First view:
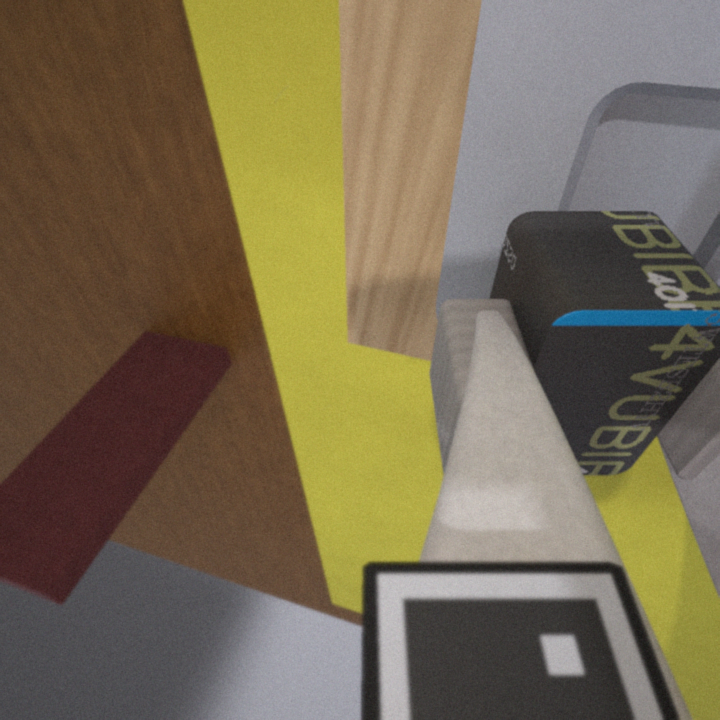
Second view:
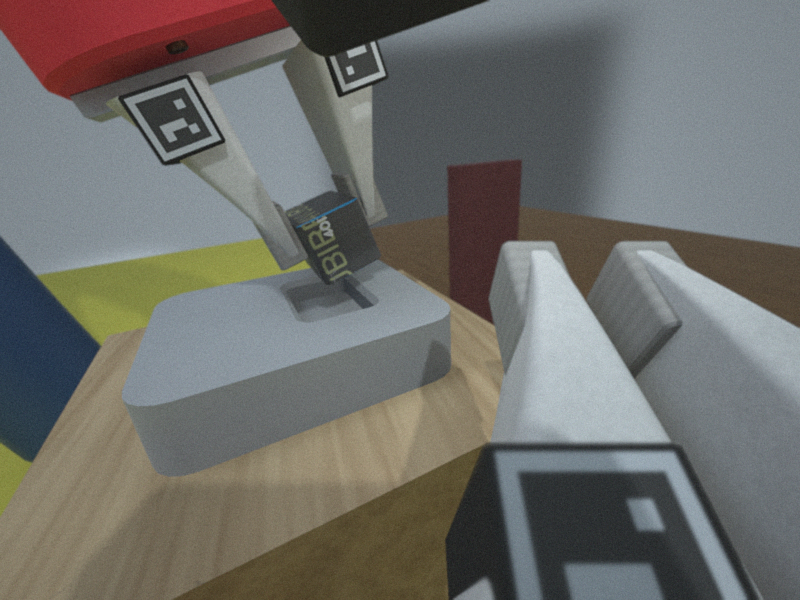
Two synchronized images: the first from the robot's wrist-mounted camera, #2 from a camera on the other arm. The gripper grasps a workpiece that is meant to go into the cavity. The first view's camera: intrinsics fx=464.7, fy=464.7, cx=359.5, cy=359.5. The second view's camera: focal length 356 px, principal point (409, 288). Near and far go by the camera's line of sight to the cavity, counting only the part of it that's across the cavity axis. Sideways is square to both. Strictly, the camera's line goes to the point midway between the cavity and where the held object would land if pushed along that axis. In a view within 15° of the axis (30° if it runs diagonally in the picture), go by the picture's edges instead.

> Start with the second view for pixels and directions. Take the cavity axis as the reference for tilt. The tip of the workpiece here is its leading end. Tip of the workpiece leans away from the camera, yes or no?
Yes
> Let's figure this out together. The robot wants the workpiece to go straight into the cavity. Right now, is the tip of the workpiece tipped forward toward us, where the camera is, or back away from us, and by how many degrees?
Back away from us, 4.0 degrees.
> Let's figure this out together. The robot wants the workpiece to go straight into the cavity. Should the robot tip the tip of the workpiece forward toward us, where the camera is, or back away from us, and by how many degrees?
Forward toward us, 4.0 degrees.
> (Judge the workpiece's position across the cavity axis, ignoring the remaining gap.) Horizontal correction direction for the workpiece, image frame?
left
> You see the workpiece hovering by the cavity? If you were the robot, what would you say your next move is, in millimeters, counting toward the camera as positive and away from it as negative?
+15.1 mm
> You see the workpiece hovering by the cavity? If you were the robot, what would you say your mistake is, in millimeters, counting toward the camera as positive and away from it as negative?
-15.1 mm
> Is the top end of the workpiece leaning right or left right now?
Left
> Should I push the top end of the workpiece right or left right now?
Right
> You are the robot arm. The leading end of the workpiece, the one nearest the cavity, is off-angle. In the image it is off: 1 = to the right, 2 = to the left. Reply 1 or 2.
1
